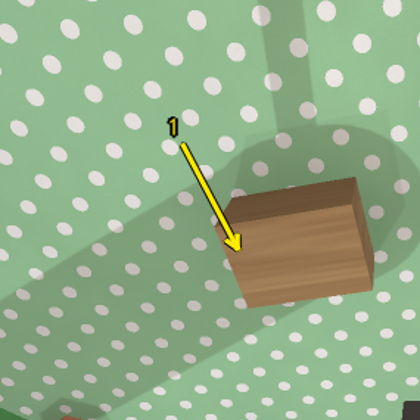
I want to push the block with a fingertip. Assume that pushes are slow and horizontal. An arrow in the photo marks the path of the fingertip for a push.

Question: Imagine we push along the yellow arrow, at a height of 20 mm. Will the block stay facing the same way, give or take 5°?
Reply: No
